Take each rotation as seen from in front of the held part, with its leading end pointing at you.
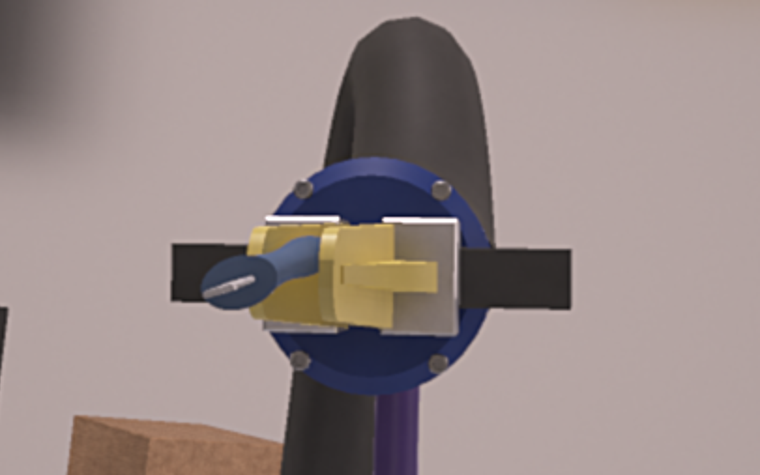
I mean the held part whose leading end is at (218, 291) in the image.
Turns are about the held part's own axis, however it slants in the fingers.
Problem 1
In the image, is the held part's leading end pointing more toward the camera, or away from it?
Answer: Toward
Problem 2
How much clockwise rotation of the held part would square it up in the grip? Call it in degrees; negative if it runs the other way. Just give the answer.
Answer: 18
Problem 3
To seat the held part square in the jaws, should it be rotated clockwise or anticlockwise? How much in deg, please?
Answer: 18° clockwise
